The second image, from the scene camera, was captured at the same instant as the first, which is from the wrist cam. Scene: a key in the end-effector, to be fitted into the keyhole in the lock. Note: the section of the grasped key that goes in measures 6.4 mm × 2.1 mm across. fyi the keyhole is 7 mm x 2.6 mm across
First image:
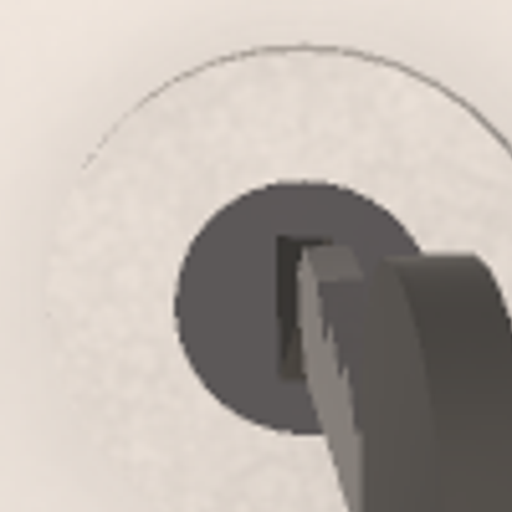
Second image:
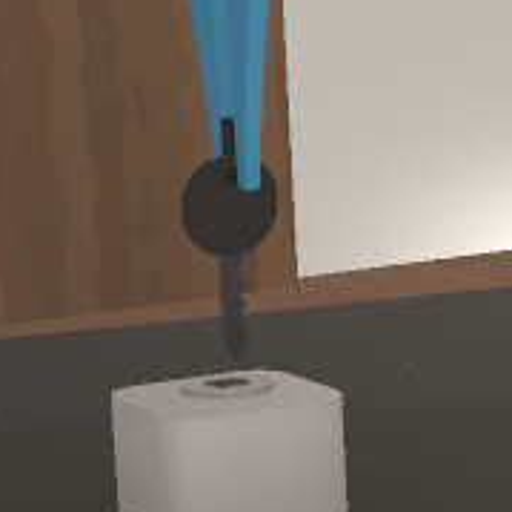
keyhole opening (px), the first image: (305, 309)
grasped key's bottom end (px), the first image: (321, 291)
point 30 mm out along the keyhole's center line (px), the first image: (246, 489)
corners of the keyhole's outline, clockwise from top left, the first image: (276, 236), (332, 237), (333, 380), (278, 380)
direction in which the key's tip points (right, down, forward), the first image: [-0.17, -0.33, 0.93]
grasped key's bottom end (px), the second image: (236, 358)
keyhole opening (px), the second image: (227, 382)
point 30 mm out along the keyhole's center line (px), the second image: (220, 269)
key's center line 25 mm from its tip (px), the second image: (232, 268)
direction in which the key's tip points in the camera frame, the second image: [0.08, 0.94, 0.34]
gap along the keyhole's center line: 6.3 mm
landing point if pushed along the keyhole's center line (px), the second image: (237, 382)
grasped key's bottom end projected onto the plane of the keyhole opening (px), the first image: (330, 261)

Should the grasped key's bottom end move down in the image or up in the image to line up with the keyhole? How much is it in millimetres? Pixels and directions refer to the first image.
2.3 mm down

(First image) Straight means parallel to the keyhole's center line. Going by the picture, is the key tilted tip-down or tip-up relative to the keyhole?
tip-up

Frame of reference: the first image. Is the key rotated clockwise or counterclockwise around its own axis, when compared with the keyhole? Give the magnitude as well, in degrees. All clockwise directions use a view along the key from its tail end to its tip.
0.7° counterclockwise

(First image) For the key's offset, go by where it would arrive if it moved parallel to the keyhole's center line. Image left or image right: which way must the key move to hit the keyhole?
Image left

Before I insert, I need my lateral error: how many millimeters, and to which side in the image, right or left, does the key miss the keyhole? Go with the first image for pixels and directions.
1.2 mm, right
